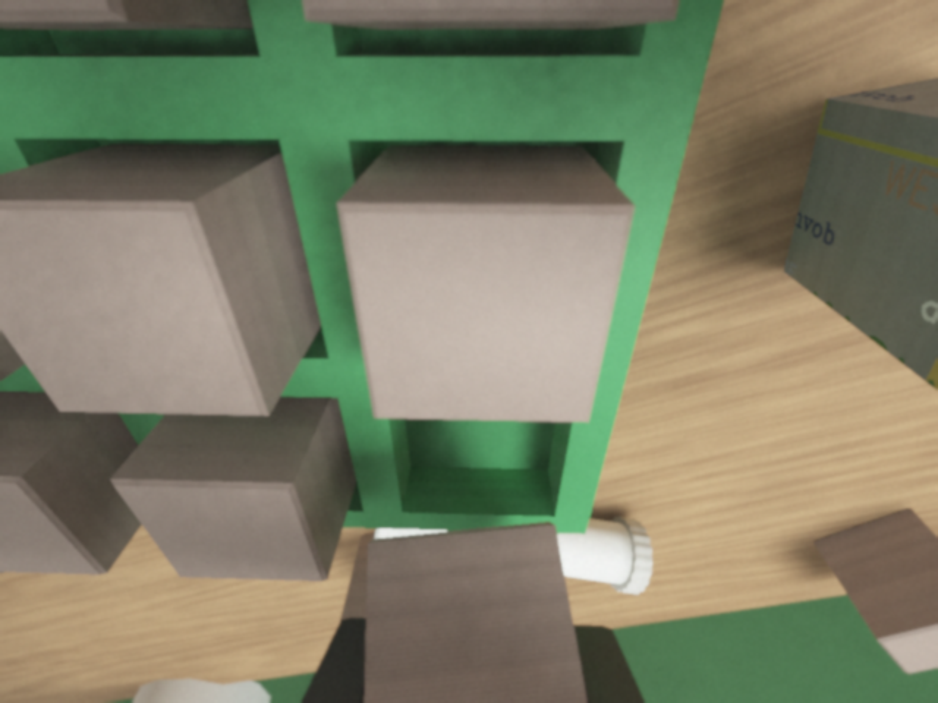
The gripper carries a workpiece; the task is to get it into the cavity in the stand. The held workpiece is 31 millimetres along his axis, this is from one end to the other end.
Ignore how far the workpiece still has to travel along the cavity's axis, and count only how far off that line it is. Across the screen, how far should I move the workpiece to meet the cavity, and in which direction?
2.8 mm to the right

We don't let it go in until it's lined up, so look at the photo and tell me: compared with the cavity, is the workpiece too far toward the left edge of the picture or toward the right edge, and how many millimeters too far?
Toward the left edge, 2.8 mm

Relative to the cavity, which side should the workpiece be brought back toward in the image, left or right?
Right

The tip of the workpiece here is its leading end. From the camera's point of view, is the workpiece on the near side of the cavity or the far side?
The far side.

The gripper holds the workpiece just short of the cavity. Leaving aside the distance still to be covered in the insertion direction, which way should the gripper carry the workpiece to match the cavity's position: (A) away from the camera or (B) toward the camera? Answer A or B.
B

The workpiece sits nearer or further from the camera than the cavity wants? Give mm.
Further, 4.5 mm.

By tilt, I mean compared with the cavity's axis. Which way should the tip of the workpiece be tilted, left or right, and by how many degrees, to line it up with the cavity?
Right, 7 degrees

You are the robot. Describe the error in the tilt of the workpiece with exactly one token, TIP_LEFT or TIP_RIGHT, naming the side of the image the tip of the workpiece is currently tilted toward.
TIP_LEFT

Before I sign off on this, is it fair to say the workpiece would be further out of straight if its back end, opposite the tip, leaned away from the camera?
Yes

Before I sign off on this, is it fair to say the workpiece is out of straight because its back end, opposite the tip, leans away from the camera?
Yes
